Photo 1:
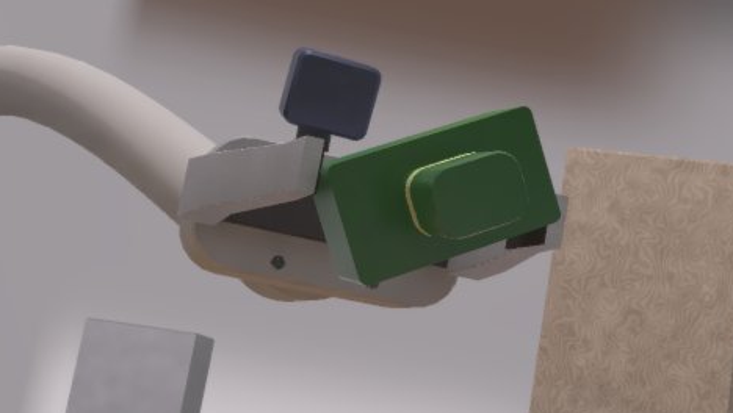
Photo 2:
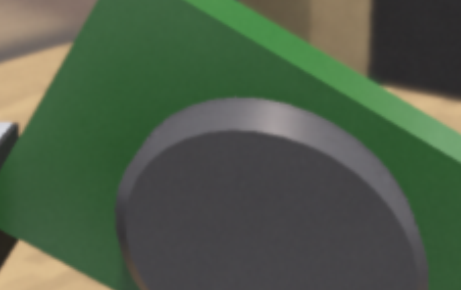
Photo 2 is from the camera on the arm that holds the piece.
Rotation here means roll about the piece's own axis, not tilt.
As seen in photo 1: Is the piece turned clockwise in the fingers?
No
